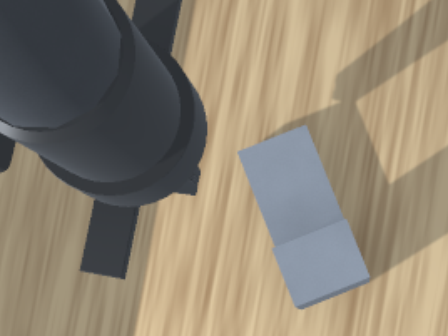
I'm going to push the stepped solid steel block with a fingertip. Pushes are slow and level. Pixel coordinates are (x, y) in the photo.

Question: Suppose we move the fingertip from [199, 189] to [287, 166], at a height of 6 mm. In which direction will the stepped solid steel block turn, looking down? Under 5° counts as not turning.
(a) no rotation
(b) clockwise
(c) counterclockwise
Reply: b
